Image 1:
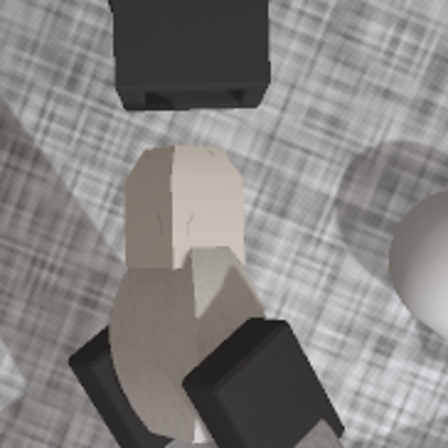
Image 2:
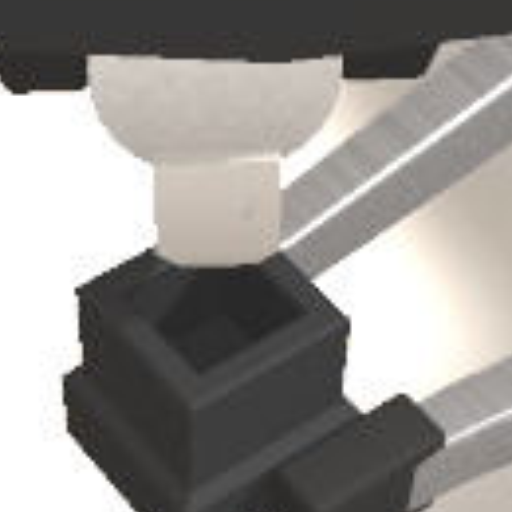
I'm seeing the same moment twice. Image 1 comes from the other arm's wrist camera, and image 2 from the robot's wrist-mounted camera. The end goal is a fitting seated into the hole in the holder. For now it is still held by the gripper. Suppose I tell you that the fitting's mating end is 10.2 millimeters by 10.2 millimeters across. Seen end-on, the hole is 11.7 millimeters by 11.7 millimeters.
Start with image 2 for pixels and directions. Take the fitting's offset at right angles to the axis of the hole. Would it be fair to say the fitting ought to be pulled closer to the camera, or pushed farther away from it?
pulled
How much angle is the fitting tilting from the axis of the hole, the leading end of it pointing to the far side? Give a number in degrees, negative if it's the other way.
+1
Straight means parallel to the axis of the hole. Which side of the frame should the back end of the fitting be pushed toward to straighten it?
Right
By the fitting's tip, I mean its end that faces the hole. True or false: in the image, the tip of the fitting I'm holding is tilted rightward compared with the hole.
True
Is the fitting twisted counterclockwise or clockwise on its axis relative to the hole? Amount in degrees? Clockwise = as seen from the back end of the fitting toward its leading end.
clockwise, 35°
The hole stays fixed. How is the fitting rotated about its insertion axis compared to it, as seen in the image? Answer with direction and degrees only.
clockwise 35 degrees
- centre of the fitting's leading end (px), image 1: [181, 148]
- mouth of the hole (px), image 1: [192, 99]
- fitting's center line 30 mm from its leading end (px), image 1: [187, 398]
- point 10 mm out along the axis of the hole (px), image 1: [194, 182]
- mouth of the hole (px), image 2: [212, 300]
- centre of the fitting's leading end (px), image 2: [217, 237]
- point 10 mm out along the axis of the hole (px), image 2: [213, 222]
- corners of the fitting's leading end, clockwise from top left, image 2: [179, 211], [252, 209], [255, 264], [180, 266]
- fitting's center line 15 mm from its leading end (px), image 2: [214, 109]
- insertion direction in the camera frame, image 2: [0.03, 0.58, 0.82]
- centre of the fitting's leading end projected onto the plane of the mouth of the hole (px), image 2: [216, 283]
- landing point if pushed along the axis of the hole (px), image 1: [180, 98]
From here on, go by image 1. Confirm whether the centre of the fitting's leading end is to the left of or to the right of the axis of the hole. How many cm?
left, 0.14 cm
